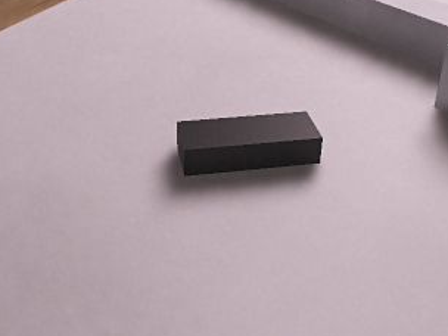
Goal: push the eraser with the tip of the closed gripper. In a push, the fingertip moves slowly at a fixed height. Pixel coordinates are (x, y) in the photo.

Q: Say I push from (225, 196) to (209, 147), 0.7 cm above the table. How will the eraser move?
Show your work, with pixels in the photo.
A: In the photo, it goes mostly up.
The center of mass is at (248, 142).
The push's line passes left of the center of mass.
Pushing up, left of the center of mass, turns it clockwise.
Answer: It slides, and turns clockwise by about 40° (seen from above).
